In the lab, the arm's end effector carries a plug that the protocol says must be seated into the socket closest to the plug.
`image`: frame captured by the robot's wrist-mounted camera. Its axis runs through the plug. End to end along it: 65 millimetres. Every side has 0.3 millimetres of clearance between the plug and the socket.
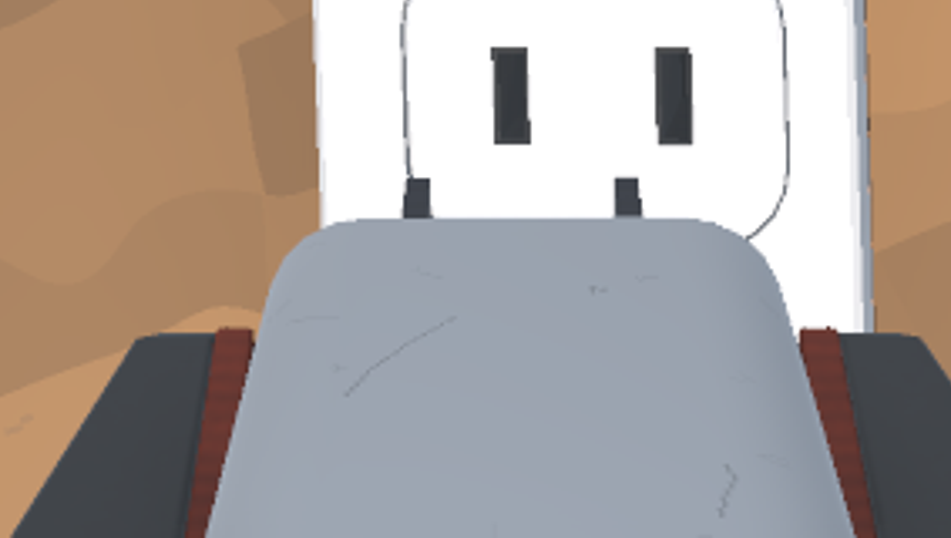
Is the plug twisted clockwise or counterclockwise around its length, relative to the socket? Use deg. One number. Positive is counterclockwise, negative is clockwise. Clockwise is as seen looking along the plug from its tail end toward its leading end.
-1.5
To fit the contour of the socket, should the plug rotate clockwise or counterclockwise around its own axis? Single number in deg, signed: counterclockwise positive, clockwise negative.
+1.5
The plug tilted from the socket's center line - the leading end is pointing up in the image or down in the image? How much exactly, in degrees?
Up, 6.2 degrees
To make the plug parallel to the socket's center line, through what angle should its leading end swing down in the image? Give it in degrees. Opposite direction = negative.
+6.2
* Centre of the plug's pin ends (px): [522, 224]
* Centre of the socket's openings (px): [591, 96]
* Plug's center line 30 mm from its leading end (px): [526, 435]
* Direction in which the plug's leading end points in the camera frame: [0.06, -0.15, 0.99]
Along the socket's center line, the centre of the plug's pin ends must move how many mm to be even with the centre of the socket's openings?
Hard to tell when looking along the axis: about 26 to 46 mm. A side view would settle it.
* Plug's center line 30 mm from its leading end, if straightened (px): [430, 368]
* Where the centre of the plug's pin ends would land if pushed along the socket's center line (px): [598, 103]
